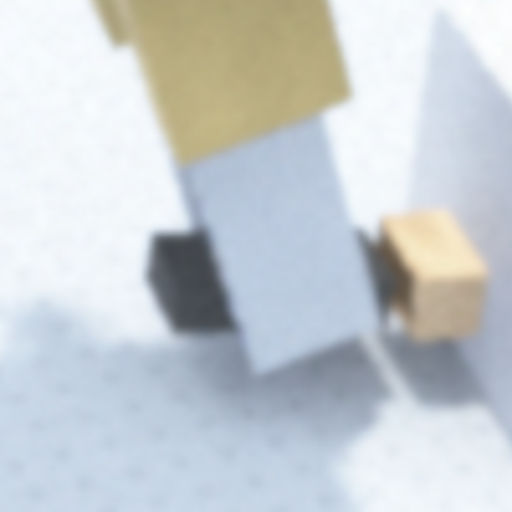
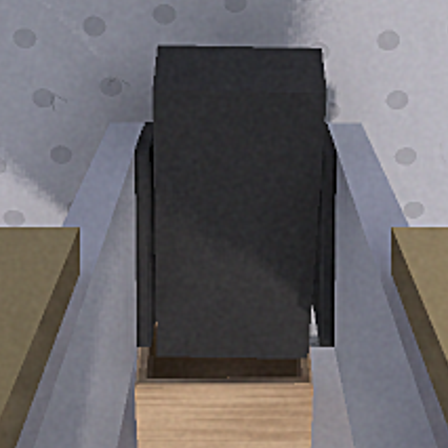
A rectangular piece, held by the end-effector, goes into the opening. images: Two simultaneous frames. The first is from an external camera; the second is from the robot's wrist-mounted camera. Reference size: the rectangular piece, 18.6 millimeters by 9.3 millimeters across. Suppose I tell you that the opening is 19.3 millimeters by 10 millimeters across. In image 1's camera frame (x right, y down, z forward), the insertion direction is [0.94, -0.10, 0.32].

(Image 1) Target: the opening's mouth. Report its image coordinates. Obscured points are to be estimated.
(394, 276)
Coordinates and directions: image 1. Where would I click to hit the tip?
(375, 275)
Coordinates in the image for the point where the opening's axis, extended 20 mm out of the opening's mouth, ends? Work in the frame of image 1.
(285, 285)
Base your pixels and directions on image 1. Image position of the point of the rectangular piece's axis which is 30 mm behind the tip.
(210, 281)
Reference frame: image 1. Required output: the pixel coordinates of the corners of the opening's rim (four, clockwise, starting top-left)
(379, 223), (416, 281), (409, 330), (372, 272)
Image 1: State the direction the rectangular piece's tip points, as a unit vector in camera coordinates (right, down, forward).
[0.94, -0.06, 0.32]
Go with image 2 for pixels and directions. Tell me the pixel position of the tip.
(232, 330)
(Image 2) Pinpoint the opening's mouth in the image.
(224, 349)
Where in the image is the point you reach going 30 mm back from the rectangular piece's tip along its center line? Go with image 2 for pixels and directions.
(237, 135)
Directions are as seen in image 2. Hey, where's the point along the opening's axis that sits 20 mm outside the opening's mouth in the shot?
(223, 223)
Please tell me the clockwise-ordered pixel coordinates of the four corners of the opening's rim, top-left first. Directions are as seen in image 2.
(150, 322), (297, 321), (301, 377), (145, 378)
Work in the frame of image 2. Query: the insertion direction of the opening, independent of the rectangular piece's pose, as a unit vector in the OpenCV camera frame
[0.00, 0.88, 0.47]
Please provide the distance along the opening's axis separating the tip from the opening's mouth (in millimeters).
3.0 mm
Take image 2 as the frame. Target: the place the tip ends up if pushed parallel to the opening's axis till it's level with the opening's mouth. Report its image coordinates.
(232, 348)
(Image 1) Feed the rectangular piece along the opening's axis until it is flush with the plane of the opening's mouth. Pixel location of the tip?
(392, 274)
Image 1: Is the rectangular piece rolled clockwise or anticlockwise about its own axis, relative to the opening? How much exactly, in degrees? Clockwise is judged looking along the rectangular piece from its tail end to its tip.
clockwise, 0.3°
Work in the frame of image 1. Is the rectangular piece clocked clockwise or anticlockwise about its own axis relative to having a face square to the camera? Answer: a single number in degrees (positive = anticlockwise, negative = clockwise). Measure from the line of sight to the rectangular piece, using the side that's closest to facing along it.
-32.3
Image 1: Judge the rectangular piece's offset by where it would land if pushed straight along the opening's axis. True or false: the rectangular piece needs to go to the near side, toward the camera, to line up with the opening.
True
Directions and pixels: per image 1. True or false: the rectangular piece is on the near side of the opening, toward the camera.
False
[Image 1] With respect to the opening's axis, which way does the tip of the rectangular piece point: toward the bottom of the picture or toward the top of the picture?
down
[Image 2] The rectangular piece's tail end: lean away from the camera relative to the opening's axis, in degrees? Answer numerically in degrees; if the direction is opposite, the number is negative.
-1.7
